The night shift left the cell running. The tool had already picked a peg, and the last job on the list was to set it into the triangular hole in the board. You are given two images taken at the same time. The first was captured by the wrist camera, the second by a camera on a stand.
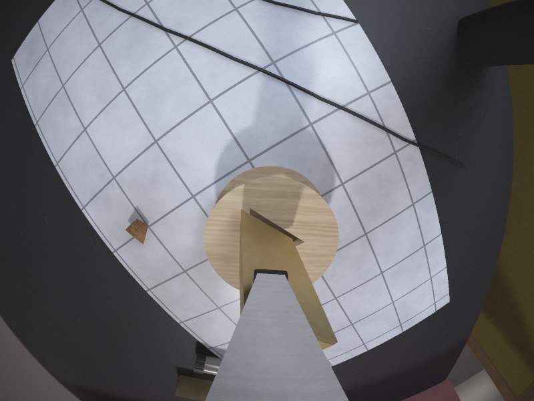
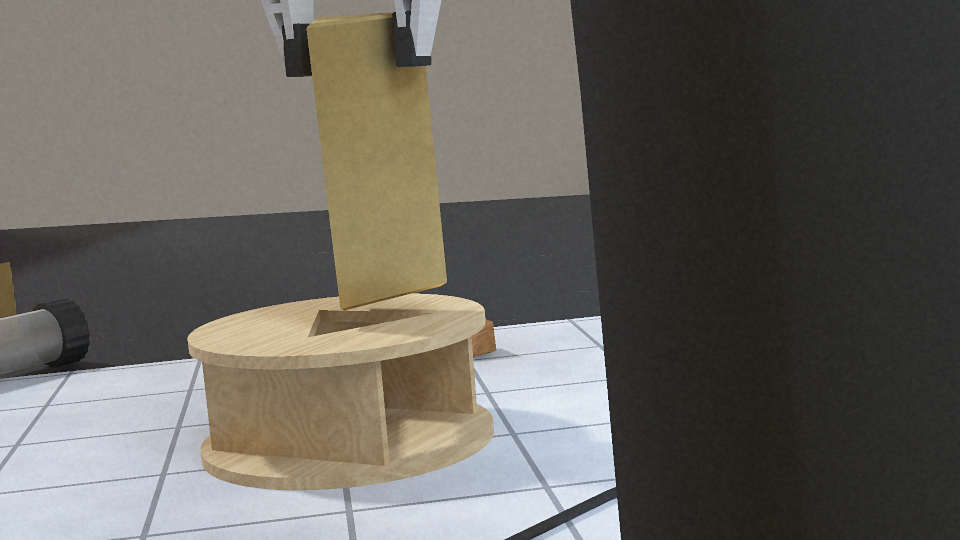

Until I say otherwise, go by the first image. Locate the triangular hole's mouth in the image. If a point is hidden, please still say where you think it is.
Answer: (267, 240)
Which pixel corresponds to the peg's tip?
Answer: (257, 237)
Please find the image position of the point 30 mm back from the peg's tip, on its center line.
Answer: (261, 260)
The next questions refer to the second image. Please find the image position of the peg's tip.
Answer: (378, 292)
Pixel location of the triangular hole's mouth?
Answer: (354, 319)
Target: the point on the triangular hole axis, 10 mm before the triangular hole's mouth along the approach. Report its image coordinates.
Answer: (351, 291)
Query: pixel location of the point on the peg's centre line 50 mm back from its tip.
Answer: (362, 150)
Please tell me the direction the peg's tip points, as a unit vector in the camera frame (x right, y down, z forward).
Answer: [0.09, 0.96, 0.25]
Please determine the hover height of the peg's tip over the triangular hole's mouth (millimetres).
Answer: 8.2 mm
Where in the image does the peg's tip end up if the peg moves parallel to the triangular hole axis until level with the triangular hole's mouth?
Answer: (380, 315)
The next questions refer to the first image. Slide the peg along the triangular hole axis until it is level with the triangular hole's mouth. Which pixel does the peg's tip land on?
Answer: (257, 232)
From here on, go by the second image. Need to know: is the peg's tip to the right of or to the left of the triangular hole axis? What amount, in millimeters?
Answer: right, 9.2 mm
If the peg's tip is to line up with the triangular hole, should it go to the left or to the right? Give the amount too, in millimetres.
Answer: left, 9.2 mm
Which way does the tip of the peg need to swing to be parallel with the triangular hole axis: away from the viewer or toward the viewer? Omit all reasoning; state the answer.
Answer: toward
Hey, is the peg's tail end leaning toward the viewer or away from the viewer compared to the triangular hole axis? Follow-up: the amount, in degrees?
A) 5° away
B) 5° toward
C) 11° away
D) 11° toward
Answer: B
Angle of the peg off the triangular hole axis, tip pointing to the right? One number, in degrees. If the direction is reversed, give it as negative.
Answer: +1
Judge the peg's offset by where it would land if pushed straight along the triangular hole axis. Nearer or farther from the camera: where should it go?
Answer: nearer
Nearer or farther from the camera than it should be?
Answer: farther
